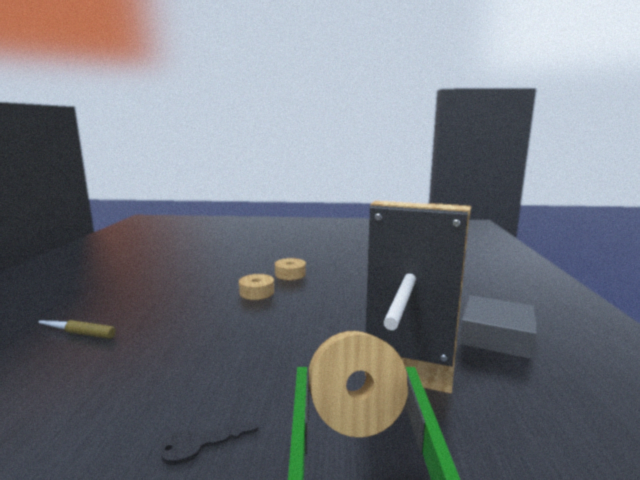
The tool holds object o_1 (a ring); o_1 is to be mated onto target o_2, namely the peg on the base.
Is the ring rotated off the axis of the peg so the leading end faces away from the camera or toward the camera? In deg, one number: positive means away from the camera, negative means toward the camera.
+32
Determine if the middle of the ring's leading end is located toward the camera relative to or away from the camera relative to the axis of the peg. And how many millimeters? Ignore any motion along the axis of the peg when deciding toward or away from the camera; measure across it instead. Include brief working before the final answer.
Leading end at x=352, y=377, peg at x=390, y=323
Gap along the axis ≈ 41.0 mm
Pushed straight on, it lands at x=376, y=328
Its miss has a component of 10.8 px away from the camera
Scale that way ≈ 1.9 px/mm
Offset = 10.8 / 1.9 = 5.7 mm
=> Away, 5.7 mm
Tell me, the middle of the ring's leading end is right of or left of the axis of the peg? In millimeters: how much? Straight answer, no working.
Left, 4.8 mm
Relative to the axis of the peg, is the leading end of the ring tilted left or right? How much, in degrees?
Left, 16°
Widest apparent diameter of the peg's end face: 14 px
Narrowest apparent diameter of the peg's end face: 12 px
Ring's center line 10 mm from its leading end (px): x=358, y=382
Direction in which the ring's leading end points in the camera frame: [-0.12, 0.12, 0.99]
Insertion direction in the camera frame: [0.34, -0.25, 0.90]
